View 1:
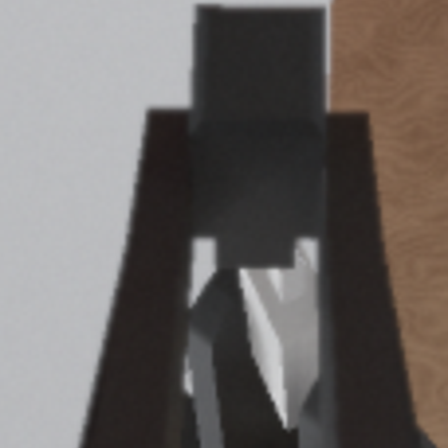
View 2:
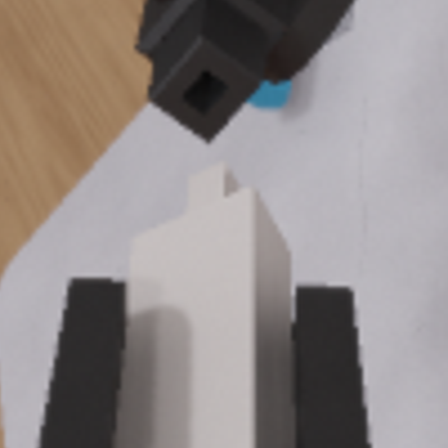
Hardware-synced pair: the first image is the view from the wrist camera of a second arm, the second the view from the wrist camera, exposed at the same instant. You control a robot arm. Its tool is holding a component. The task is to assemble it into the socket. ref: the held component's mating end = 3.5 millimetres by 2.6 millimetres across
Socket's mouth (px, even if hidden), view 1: [255, 228]
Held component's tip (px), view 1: [284, 251]
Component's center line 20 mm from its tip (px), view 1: [288, 312]
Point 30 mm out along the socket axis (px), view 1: [253, 325]
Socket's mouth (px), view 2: [205, 92]
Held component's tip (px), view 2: [213, 179]
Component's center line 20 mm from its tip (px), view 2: [209, 309]
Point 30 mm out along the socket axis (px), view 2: [184, 258]
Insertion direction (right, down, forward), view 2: [0.01, -0.36, 0.93]
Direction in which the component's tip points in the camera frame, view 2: [-0.02, -0.39, 0.92]
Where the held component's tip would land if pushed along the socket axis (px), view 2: [219, 124]
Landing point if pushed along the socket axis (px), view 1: [287, 212]
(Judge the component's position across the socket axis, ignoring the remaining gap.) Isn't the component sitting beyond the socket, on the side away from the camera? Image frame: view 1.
Yes
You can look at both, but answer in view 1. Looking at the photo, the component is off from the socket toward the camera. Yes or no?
No
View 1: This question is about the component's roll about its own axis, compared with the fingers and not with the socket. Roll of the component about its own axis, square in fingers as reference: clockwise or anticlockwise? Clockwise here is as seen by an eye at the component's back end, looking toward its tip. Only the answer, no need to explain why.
Anticlockwise
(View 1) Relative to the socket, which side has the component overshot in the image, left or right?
Right
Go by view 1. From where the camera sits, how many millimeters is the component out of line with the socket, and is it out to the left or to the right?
2.9 mm, to the right
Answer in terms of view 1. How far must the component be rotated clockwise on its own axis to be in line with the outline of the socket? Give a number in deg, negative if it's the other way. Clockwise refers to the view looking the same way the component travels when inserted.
-25.2
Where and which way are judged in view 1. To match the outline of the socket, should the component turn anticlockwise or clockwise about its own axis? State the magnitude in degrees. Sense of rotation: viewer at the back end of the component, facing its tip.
25.2° anticlockwise
